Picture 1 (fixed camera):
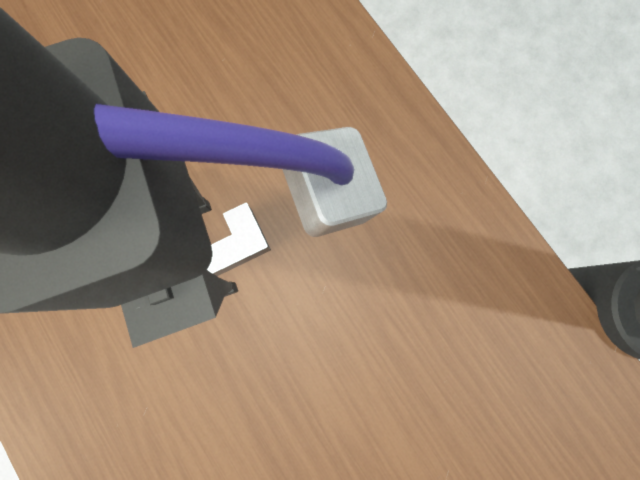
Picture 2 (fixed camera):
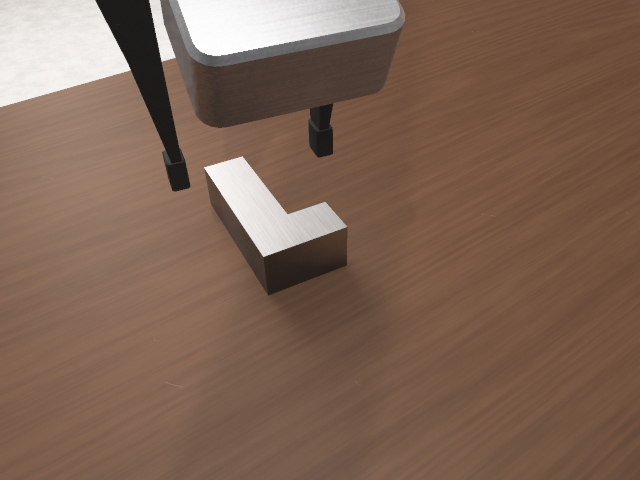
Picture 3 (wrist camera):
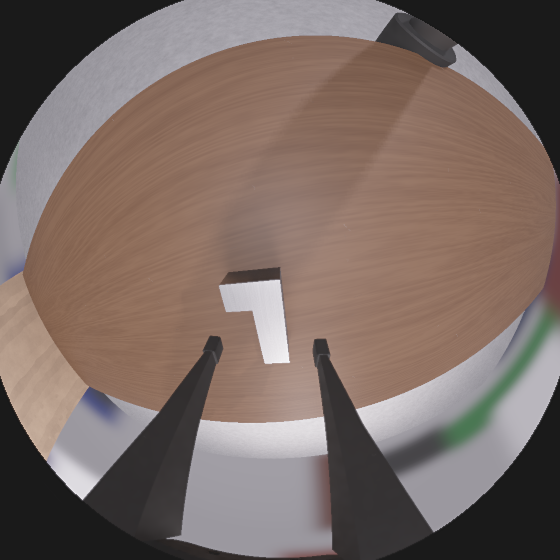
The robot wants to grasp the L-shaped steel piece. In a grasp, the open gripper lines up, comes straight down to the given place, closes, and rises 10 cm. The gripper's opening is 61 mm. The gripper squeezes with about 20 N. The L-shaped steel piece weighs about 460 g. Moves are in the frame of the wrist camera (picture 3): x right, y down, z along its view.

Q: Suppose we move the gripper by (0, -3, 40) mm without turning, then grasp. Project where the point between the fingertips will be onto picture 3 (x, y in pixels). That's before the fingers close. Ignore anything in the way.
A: (270, 325)

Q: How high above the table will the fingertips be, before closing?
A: 12 mm

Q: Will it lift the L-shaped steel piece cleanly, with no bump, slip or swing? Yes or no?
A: Yes

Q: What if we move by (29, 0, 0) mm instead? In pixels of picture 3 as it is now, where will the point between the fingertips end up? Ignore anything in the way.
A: (311, 344)

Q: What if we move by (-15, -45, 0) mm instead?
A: (243, 276)
